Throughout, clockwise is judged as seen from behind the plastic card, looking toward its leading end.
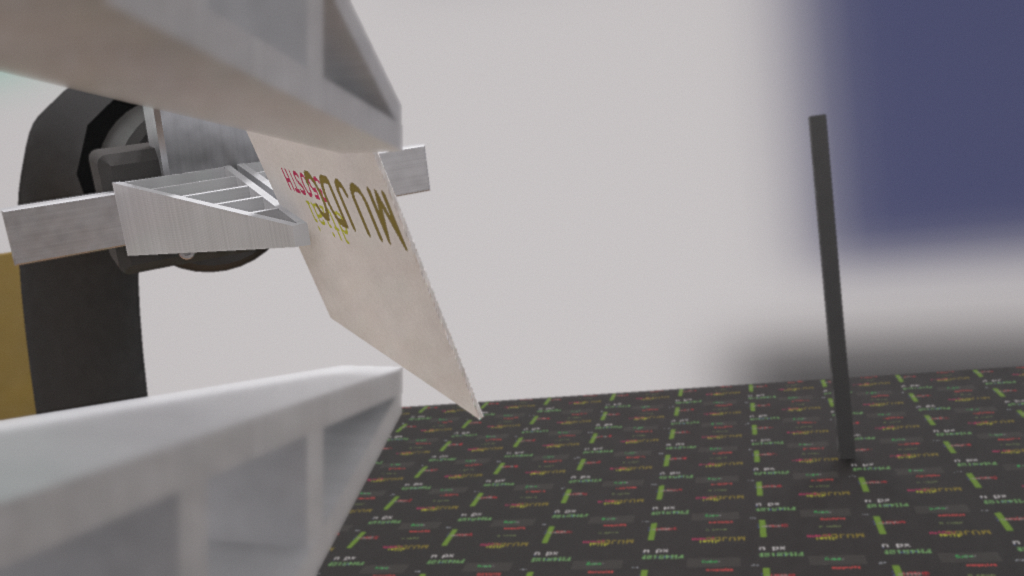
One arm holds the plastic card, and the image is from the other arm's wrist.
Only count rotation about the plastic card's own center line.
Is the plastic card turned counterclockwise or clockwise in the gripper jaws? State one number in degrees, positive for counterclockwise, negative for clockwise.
-15
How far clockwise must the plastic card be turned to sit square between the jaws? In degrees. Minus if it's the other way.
-15
